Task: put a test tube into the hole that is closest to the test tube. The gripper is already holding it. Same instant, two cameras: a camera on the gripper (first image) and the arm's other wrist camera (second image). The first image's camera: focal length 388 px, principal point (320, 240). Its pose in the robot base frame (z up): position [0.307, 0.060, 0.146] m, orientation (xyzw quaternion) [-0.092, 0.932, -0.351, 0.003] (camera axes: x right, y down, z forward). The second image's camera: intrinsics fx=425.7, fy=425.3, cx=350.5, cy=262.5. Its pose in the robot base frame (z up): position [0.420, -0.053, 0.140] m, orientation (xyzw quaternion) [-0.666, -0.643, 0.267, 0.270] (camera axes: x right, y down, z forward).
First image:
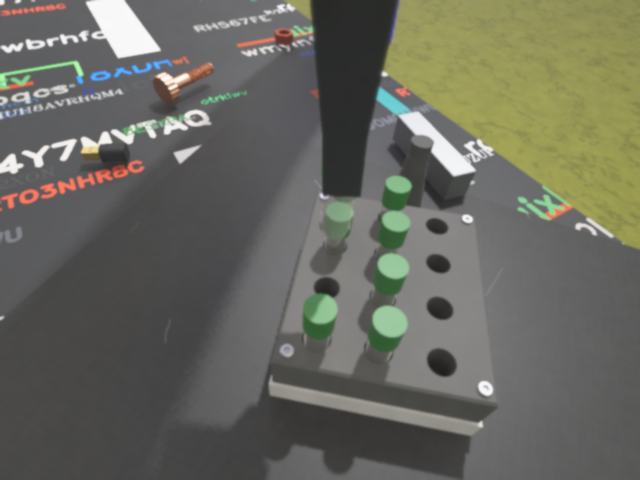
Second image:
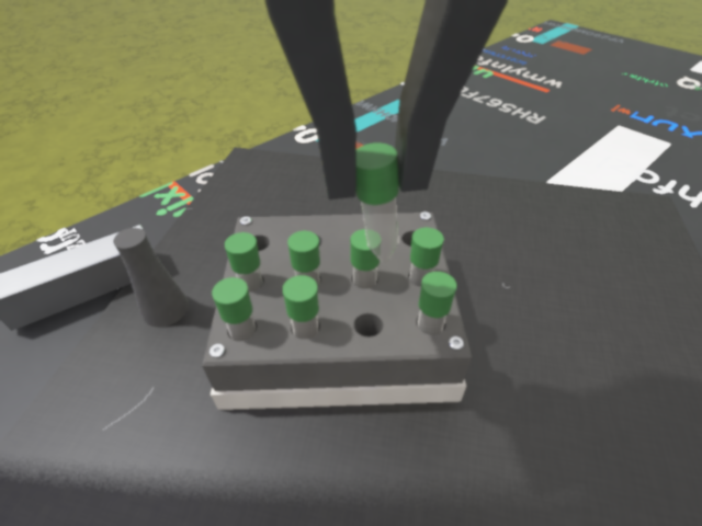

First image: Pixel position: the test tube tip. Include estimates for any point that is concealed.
(333, 244)

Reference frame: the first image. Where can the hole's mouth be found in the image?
(326, 287)

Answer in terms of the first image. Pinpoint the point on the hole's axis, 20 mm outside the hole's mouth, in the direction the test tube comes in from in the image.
(330, 261)

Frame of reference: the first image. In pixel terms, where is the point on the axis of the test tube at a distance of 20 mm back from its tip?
(337, 203)

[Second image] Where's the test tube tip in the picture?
(385, 260)

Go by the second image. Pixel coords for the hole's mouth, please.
(368, 324)

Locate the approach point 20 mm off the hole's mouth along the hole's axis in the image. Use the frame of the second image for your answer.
(369, 294)

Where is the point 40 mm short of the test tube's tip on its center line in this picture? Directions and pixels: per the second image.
(374, 167)

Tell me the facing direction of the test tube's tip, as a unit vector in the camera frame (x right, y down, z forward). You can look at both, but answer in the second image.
[0.13, 0.67, 0.73]

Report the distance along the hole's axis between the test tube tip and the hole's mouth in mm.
37.7 mm

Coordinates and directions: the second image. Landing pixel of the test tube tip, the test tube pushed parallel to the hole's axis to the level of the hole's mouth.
(380, 323)

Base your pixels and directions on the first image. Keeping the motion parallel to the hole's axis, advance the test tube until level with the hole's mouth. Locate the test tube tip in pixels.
(326, 297)

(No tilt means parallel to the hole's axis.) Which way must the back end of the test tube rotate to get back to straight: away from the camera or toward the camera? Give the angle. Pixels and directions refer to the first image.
Toward the camera, 7°

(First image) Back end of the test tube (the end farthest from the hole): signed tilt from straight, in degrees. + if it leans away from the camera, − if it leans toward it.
7°

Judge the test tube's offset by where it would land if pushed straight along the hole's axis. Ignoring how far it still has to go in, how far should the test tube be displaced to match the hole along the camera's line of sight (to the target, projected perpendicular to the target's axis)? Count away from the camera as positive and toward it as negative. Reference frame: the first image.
+5.3 mm

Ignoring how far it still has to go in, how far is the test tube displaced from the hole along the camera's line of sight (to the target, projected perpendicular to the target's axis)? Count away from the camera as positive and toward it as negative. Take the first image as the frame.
-5.3 mm
